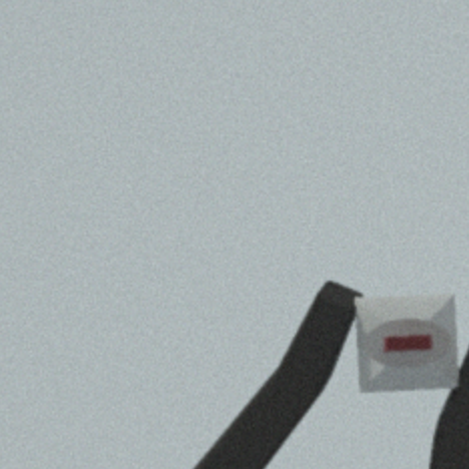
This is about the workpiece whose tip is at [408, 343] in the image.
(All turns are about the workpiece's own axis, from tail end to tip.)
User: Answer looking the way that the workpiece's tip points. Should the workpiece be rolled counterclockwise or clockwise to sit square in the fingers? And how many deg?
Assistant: counterclockwise, 25 degrees

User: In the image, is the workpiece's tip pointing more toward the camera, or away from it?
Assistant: toward
